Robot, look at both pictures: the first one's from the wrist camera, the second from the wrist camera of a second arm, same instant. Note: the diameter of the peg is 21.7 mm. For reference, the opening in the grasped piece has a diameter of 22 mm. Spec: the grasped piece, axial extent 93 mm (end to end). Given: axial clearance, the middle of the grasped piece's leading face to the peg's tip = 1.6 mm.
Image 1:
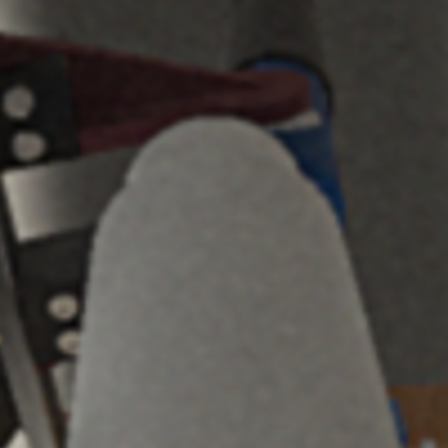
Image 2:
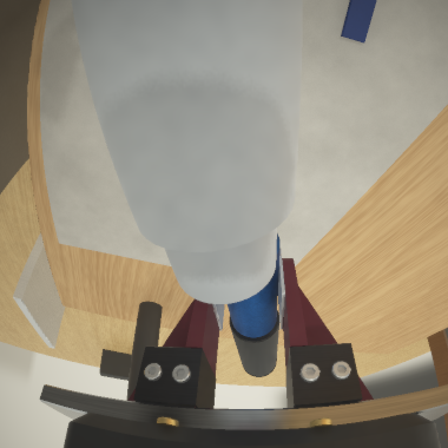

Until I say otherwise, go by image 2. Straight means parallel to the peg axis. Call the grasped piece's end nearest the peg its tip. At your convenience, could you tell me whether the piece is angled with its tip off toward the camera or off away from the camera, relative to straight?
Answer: Toward

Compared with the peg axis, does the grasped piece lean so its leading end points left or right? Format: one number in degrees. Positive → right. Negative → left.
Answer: -1

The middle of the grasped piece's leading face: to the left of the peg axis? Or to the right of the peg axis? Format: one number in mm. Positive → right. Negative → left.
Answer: -7.1

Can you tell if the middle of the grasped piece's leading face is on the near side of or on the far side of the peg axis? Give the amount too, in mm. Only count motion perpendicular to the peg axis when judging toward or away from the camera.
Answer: 9.7 mm to the near side

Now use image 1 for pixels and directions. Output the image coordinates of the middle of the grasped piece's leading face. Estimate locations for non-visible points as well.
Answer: [213, 198]

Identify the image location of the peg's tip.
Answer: [281, 217]

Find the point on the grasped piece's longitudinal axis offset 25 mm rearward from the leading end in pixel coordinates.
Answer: [218, 272]

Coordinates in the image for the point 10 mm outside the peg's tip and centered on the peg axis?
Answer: [282, 245]

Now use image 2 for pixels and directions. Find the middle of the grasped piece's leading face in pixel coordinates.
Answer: [225, 262]

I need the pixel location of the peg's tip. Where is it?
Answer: [245, 238]

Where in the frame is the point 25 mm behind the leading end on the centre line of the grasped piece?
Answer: [211, 185]

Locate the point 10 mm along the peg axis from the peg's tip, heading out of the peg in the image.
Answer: [242, 213]

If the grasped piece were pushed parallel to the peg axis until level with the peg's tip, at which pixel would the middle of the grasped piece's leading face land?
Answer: [225, 265]

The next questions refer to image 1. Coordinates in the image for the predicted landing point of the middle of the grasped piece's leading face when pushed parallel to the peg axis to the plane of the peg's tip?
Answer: [213, 194]

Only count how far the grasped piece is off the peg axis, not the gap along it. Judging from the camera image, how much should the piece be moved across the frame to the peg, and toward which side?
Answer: 11.2 mm toward the right

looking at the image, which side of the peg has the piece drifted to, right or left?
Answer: left

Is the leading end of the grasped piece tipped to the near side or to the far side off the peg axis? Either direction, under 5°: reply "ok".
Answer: ok
